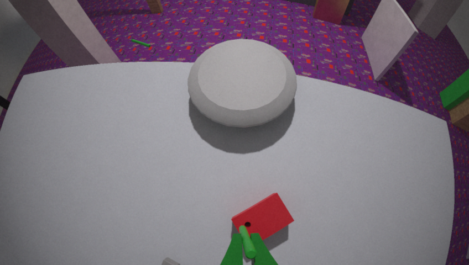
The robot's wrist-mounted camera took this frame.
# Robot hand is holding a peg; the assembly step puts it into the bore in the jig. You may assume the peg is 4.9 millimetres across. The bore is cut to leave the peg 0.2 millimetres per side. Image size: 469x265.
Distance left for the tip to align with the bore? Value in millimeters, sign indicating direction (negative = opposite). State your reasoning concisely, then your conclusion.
Tip at (242, 228), bore at (247, 224)
Gap along the axis ≈ 30.2 mm
Pushed straight in, it lands at (242, 222)
Its miss has a component of 4.9 px left
Scale that way ≈ 1.2 px/mm
Offset = 4.9 / 1.2 = 4.1 mm
Answer: -4.1
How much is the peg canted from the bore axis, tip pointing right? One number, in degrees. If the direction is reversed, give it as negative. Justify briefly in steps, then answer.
Tip at (242, 228)
50 mm back along its center line: (250, 252)
If it were straight, that would be at (241, 248)
The difference has a component of 9.5 px right
At about 2.41 px/mm, that's 9.5 / 2.41 = 3.9 mm
Its back end leans asin(3.9 / 50) = 4° that way, so its tip points left
Answer: -4
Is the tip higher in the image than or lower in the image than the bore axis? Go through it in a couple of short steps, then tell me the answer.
Tip at (242, 228), bore at (247, 224)
Gap along the axis ≈ 30.2 mm
Pushed straight in, it lands at (242, 222)
Its miss has a component of 2.3 px up in the image
Scale that way ≈ 1.13 px/mm
Offset = 2.3 / 1.13 = 2.0 mm
Answer: Higher
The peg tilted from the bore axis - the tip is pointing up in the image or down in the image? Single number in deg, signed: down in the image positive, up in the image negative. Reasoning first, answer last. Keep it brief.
Tip at (242, 228)
50 mm back along its center line: (250, 252)
If it were straight, that would be at (241, 248)
The difference has a component of 4.4 px down in the image
At about 2.15 px/mm, that's 4.4 / 2.15 = 2.0 mm
Its back end leans asin(2.0 / 50) = 2° that way, so its tip points up in the image
Answer: -2
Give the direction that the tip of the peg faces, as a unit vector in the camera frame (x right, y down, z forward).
[-0.03, 0.31, 0.95]
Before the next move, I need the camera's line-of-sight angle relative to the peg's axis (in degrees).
13 degrees
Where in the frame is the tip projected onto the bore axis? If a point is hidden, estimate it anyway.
(248, 231)
